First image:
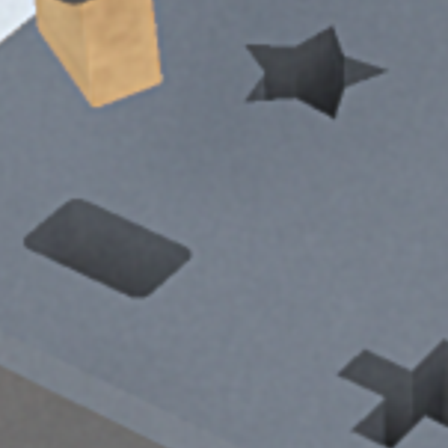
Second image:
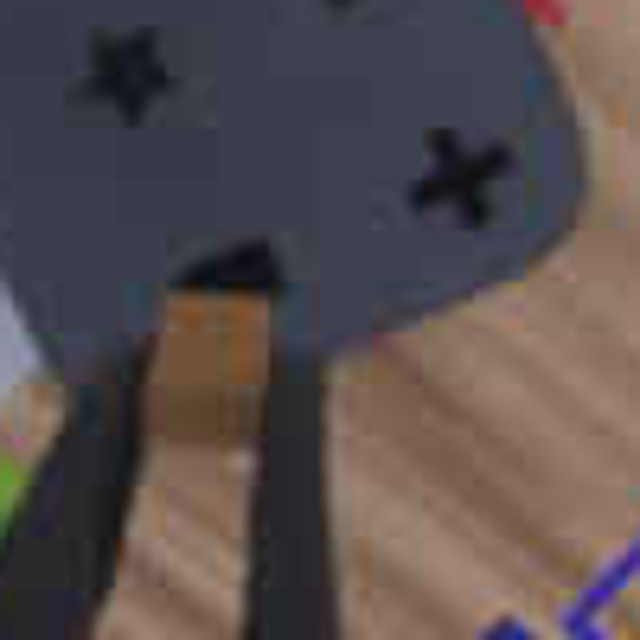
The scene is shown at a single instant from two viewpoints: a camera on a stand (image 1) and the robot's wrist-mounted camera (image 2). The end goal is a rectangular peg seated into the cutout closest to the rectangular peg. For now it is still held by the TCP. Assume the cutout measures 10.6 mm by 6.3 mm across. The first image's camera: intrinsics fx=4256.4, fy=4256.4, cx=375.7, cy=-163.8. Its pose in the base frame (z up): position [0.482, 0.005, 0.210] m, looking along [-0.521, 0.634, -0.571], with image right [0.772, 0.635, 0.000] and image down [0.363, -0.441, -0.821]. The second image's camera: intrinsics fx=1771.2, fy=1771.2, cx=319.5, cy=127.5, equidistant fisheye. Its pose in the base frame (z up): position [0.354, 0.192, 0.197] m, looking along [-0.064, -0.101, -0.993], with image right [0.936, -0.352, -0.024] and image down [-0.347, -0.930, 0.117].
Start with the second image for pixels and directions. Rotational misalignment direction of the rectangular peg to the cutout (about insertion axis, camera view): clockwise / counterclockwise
clockwise
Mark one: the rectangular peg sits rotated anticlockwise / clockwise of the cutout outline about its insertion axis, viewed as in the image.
clockwise
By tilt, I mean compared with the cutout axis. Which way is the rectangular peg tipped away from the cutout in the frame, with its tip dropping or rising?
rising
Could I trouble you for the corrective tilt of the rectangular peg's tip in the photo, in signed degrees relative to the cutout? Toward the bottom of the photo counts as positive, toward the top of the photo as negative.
+4.8°
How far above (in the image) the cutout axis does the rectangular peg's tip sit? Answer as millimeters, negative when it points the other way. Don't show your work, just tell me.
0.0
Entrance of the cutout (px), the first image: (107, 247)
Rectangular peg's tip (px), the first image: (99, 53)
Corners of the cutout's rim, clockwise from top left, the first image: (16, 243), (74, 194), (198, 252), (141, 302)
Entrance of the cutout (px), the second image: (230, 283)
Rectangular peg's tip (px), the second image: (218, 321)
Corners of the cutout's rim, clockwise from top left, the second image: (169, 277), (264, 233), (291, 289), (196, 332)
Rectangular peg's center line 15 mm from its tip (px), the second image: (209, 376)
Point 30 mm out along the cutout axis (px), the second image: (203, 356)
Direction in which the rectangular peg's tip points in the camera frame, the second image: [-0.01, -0.20, 0.98]
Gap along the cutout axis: 16.6 mm
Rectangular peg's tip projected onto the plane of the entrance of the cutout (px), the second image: (231, 283)
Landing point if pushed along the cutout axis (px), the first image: (108, 249)
